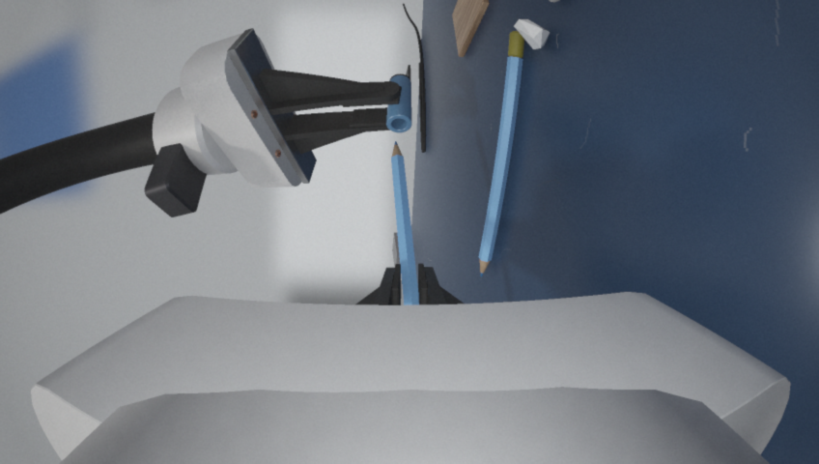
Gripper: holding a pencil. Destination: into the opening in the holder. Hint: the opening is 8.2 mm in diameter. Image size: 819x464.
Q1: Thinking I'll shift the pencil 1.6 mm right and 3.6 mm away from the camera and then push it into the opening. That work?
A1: No. That move goes the wrong way. Swing the pencil's back end 5° left and 3° toward the camera, pivoting on its leading end. Move the pencil 1.6 mm right and 3.6 mm toward the camera. Then slide it straight in.
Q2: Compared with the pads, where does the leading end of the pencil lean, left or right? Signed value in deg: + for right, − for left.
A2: -5
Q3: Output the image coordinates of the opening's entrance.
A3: (399, 124)
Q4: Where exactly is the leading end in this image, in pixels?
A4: (395, 141)
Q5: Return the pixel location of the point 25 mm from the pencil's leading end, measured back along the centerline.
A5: (399, 182)
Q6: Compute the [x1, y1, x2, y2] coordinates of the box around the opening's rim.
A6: [391, 118, 407, 130]
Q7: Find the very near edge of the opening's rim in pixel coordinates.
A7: (399, 118)
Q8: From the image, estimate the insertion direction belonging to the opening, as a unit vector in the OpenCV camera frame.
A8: [-0.01, -0.89, 0.46]
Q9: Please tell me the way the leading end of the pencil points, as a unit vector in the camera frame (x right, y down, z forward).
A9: [-0.10, -0.91, 0.40]
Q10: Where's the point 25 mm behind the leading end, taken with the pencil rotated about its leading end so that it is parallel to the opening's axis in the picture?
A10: (394, 180)
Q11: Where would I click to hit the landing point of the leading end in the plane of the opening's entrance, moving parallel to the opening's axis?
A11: (396, 129)
